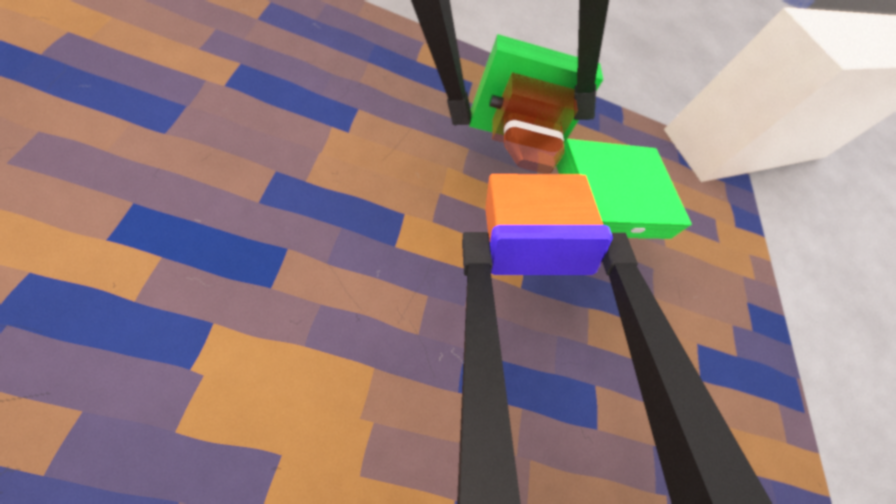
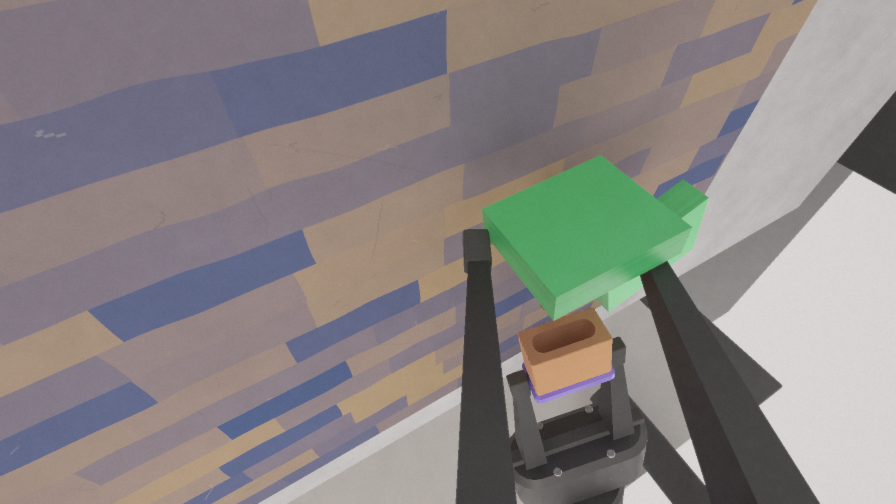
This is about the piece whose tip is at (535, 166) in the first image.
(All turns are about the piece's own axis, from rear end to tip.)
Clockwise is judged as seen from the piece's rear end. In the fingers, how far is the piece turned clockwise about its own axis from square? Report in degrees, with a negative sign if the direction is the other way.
-26
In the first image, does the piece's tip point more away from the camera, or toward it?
Toward
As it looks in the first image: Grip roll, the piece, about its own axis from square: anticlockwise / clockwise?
Clockwise
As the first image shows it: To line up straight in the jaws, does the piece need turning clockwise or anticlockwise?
Anticlockwise
